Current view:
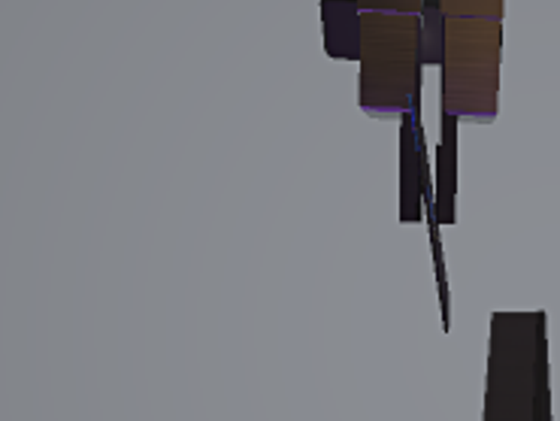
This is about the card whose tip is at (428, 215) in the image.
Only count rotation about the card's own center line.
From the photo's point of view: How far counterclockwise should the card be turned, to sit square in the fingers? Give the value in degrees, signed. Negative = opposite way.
-9.9
